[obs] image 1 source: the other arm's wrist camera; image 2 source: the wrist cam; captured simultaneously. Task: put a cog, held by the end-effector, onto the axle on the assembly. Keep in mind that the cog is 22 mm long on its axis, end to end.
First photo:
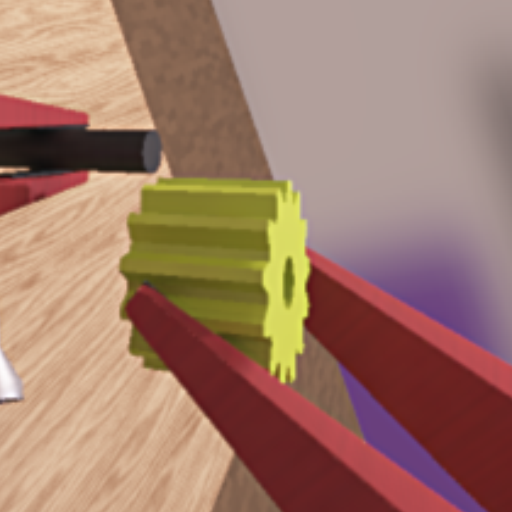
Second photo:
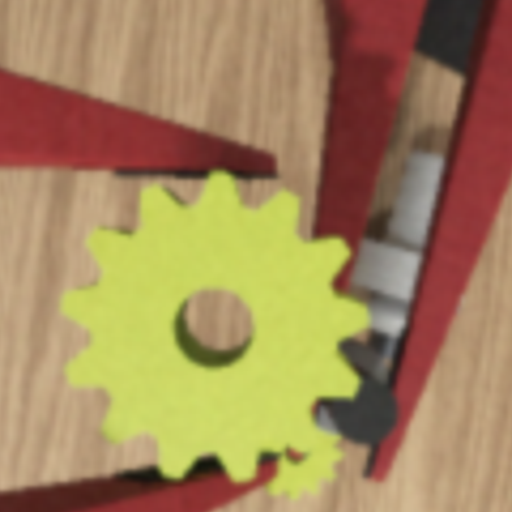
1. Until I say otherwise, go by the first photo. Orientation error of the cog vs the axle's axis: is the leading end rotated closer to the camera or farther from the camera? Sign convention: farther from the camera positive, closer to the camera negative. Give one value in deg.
-3
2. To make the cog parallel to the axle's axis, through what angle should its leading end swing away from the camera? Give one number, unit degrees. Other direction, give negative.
3
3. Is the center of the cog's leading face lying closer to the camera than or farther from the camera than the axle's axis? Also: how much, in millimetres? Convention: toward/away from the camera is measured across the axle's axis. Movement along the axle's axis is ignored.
4 mm closer
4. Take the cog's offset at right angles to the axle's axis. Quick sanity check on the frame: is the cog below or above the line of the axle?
Below
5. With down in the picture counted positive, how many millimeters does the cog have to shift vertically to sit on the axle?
-20 mm
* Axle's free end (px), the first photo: [152, 152]
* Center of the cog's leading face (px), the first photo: [156, 271]
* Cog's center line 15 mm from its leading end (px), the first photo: [245, 278]
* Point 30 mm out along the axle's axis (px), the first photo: [327, 156]
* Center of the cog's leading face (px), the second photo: [221, 314]
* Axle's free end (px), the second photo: [365, 411]
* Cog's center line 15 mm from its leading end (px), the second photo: [216, 323]
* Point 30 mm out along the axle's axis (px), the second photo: [387, 436]
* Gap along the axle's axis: 4 mm
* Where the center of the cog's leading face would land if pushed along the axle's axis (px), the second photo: [222, 314]
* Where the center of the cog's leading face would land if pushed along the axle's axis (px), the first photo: [137, 268]
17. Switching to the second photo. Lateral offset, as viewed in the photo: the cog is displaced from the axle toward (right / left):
Left
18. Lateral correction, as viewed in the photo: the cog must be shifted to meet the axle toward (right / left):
Right
